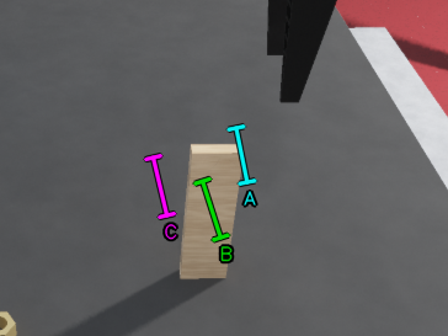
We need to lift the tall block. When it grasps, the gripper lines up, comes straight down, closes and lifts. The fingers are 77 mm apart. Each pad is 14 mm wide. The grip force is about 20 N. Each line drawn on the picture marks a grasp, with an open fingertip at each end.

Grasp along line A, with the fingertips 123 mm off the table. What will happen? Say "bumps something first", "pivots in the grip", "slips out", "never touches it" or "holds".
holds
